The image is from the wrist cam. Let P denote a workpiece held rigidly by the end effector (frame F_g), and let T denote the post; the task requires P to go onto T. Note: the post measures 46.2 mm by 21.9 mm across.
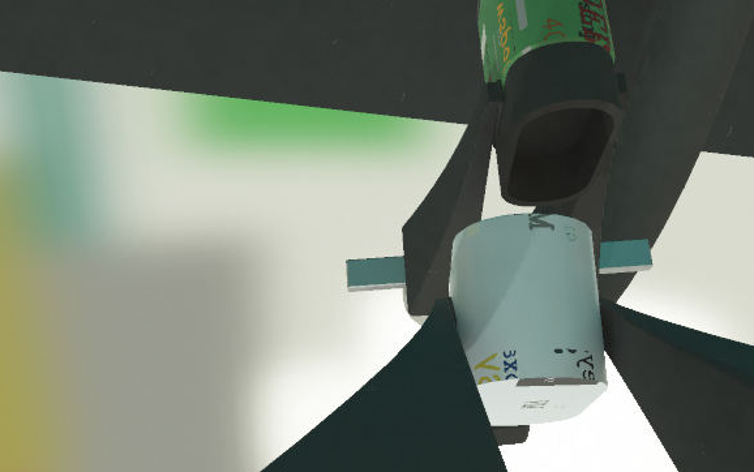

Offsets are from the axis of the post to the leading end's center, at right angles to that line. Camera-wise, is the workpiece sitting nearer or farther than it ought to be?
farther

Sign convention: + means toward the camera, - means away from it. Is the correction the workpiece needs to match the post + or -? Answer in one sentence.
The correction is +.

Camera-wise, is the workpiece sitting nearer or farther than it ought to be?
farther

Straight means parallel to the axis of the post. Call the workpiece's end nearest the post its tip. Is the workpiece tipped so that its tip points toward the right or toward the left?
Its tip points toward the right.

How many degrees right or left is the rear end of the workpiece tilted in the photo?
2.7° left.

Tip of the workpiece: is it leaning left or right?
Right.

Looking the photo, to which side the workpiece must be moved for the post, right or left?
Right
